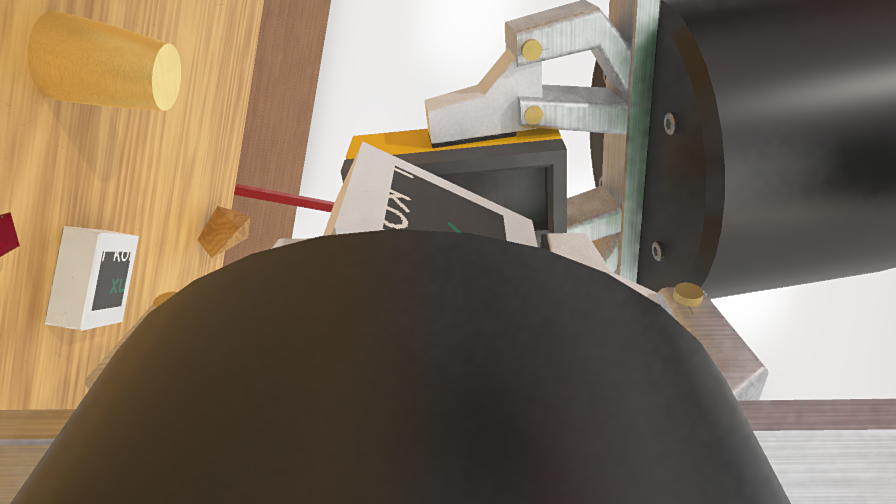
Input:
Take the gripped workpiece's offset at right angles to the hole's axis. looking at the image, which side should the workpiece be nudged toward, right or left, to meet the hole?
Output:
right
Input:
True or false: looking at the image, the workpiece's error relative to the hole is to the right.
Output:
False
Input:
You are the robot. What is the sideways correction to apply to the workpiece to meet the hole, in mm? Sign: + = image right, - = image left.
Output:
+5.5 mm
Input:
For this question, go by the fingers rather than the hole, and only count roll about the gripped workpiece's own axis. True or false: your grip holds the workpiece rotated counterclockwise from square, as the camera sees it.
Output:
False
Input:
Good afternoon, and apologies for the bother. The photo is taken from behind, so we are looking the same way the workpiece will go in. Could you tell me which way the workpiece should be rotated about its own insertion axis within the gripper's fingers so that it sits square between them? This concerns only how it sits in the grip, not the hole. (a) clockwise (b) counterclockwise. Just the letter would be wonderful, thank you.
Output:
b
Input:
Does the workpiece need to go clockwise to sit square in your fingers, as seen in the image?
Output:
No
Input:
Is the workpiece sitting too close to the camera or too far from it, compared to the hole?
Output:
Too close
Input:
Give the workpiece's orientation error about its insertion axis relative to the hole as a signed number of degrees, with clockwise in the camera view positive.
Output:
33°
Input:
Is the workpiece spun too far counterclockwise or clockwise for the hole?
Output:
Clockwise
